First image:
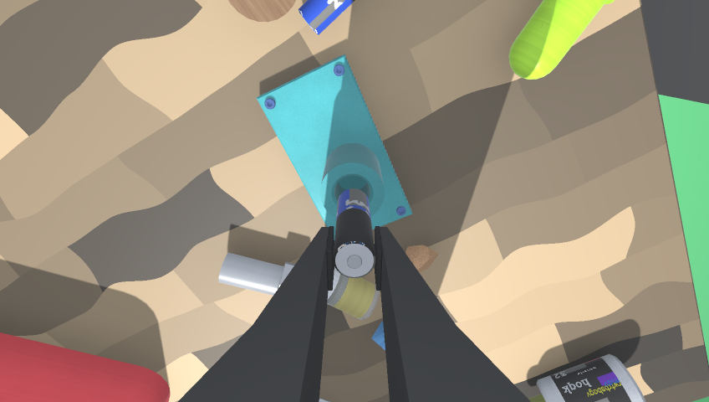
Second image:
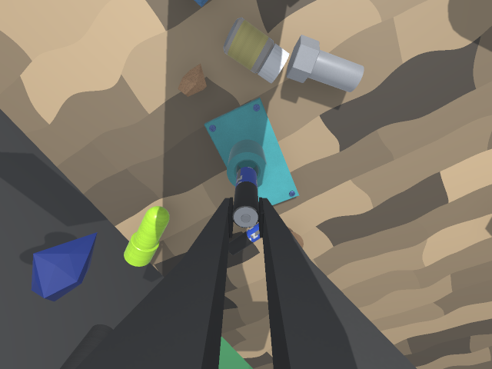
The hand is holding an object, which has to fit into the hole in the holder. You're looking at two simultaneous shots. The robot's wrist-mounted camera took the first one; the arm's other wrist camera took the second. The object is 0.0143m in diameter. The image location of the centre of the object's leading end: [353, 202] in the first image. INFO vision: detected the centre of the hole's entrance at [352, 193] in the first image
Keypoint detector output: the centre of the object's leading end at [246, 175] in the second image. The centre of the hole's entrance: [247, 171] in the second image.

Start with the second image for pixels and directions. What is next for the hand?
It's lined up and straight, so push it straight in.
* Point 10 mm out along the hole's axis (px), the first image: [352, 202]
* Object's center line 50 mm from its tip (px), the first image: [354, 260]
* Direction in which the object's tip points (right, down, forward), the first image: [-0.01, -0.39, 0.92]
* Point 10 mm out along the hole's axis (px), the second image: [247, 177]
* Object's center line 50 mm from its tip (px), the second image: [245, 217]
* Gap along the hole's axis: 9 mm
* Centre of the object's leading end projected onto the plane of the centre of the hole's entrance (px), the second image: [246, 170]
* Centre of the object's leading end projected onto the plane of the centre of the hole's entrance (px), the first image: [353, 195]
